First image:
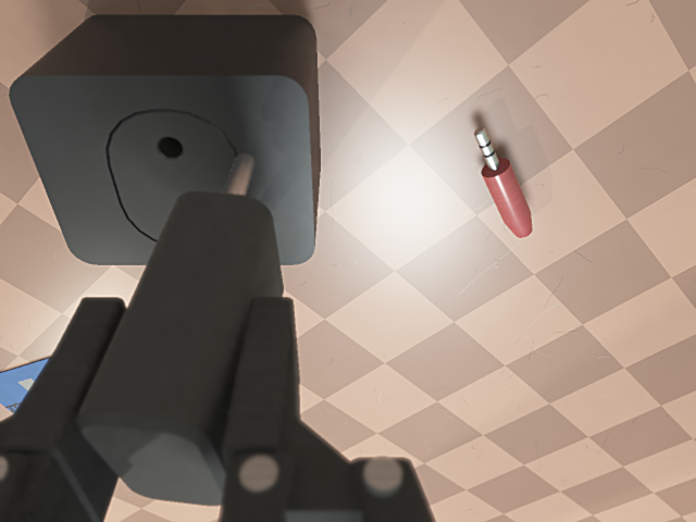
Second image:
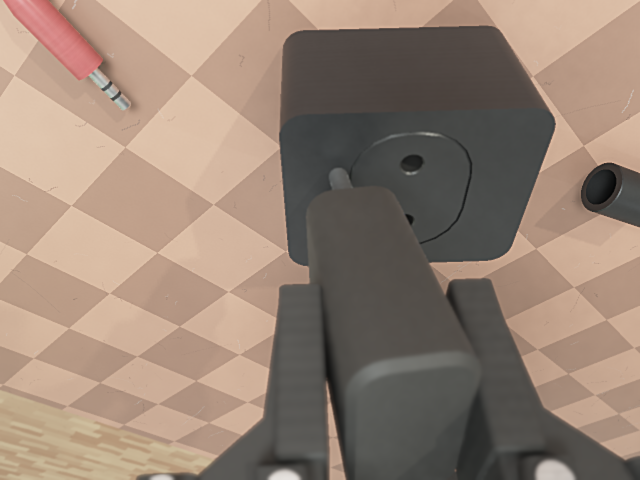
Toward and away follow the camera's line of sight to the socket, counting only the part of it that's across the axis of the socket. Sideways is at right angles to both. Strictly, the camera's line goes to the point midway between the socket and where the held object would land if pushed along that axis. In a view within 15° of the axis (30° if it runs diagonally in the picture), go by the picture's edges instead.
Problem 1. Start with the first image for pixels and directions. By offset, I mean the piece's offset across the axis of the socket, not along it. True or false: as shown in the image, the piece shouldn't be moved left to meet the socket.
False
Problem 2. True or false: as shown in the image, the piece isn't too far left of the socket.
True
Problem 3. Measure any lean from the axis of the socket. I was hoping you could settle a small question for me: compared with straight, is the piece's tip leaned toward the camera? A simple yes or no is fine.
Yes
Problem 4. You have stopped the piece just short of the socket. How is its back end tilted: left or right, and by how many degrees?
Left, 2°
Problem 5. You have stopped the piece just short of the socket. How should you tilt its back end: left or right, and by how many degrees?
Right, 2°
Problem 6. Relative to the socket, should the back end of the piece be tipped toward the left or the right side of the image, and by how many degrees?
Toward the right side, 2 degrees
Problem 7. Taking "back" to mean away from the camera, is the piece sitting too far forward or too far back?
too far forward
